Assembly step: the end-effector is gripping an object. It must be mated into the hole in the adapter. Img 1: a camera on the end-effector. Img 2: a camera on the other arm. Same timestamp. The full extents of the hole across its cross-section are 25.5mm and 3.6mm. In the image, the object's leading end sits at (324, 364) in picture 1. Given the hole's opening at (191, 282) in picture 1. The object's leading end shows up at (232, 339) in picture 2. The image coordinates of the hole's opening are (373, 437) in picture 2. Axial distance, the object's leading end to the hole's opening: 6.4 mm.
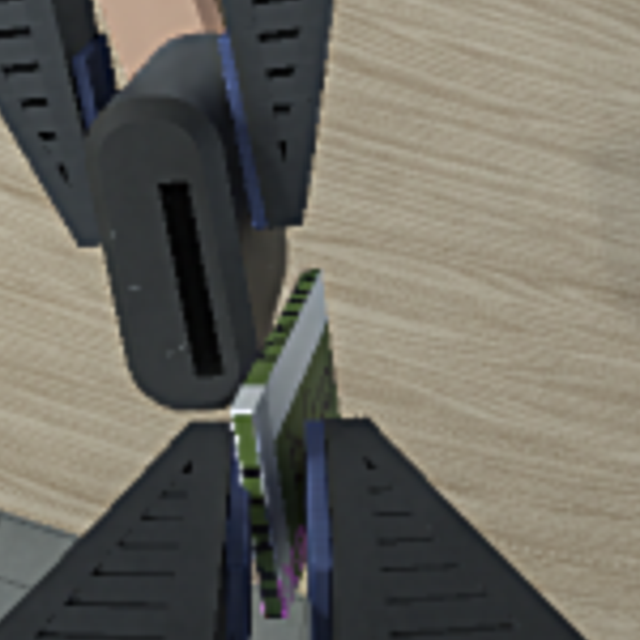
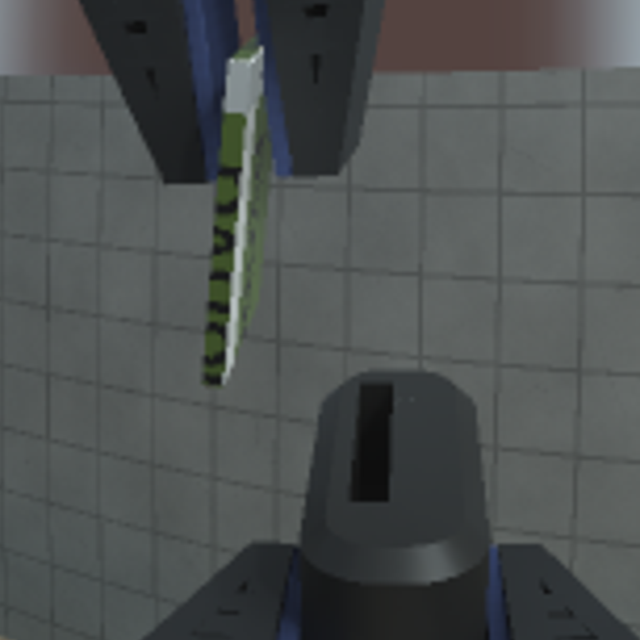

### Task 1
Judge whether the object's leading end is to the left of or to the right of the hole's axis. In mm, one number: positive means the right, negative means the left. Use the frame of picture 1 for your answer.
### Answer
17.2
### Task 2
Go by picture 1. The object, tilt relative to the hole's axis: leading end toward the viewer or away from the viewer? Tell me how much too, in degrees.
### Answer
2 deg toward
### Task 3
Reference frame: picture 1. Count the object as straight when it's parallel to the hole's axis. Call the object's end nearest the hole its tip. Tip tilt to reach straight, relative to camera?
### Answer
2° away from the camera.
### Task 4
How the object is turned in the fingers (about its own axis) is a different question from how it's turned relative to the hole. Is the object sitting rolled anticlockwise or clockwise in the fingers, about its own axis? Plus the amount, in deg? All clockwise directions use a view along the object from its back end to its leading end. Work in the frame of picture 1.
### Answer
6 deg anticlockwise
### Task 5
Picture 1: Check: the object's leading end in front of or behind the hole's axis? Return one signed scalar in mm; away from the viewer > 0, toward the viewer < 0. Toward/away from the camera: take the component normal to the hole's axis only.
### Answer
2.6
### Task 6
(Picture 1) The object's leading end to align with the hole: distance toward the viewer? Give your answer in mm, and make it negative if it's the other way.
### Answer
2.6
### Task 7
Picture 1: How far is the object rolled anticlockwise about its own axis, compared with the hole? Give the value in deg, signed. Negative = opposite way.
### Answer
-1
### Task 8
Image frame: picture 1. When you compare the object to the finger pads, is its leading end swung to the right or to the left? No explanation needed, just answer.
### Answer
Right
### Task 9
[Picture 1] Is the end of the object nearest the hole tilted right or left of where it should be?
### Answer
right
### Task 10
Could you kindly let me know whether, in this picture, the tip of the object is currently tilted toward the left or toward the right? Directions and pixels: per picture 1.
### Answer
The tip is tilted toward the right.
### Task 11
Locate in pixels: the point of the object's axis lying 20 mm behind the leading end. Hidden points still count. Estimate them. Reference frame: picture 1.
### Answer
(287, 455)
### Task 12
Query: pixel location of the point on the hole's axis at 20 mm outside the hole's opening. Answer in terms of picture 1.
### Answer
(158, 358)
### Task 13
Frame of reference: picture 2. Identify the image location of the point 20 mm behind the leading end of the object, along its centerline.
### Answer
(248, 157)
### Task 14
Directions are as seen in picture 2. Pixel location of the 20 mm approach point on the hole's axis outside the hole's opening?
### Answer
(372, 247)
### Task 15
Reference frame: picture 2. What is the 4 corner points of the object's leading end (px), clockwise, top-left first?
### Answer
(240, 298), (259, 300), (223, 389), (201, 386)
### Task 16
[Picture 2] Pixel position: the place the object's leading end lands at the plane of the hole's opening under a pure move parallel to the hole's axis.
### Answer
(234, 394)
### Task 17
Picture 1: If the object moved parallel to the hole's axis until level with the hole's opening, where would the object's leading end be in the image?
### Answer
(328, 339)
